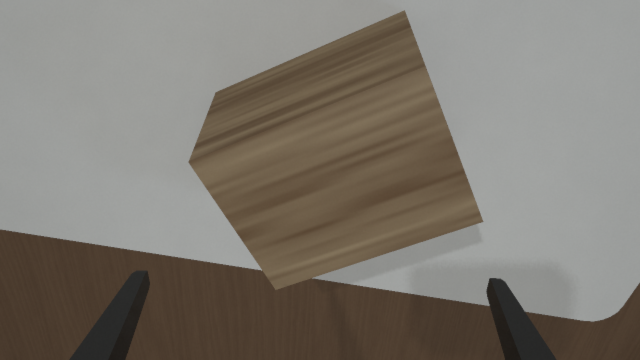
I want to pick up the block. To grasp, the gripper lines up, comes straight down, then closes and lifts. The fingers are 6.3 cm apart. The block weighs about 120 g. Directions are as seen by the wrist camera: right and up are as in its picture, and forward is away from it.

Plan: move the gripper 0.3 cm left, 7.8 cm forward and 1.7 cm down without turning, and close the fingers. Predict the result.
The fingers miss it, and close on air.

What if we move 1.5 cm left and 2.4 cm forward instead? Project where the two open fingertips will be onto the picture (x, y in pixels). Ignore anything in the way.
(114, 258) and (389, 264)

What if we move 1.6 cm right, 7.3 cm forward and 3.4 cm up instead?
(270, 127) and (470, 132)

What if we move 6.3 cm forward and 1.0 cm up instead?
(213, 207) and (424, 211)

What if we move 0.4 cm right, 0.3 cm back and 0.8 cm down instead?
(169, 323) and (516, 331)

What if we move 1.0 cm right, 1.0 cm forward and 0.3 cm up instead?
(213, 253) and (521, 260)

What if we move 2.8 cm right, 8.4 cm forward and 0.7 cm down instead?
(307, 254) and (496, 258)

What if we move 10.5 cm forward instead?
(234, 228) and (403, 232)
